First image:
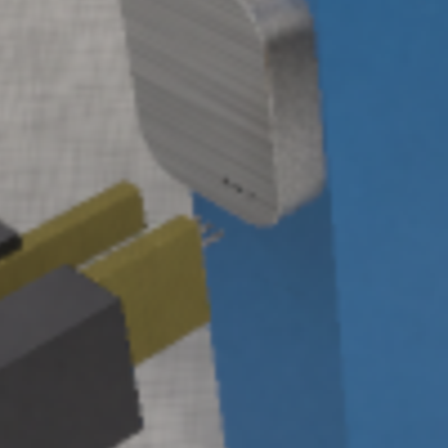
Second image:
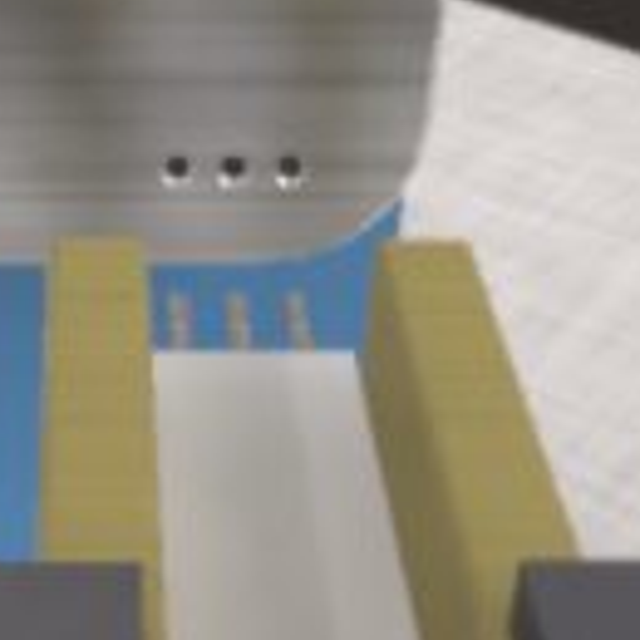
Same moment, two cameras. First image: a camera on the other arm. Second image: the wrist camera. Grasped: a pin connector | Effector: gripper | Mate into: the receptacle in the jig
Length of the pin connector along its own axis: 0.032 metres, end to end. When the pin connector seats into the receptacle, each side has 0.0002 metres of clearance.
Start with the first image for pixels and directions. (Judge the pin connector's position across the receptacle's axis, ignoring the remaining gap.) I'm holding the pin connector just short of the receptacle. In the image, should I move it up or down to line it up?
up

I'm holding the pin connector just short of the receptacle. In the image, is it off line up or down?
down

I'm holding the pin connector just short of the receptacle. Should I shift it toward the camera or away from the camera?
I should shift it toward the camera.
